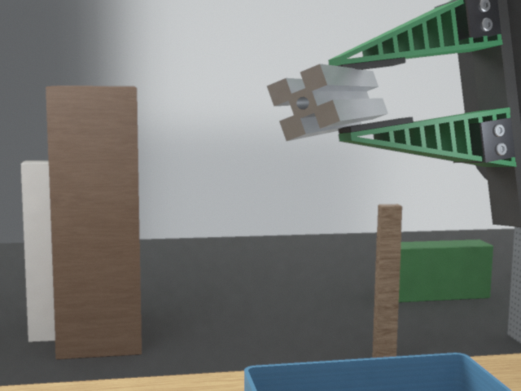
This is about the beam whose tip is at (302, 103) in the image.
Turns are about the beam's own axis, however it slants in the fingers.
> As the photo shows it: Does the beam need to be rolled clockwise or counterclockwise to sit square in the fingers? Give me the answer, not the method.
clockwise
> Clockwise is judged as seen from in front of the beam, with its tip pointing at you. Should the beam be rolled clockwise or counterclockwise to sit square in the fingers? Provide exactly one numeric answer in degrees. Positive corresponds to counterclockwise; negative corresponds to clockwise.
-12
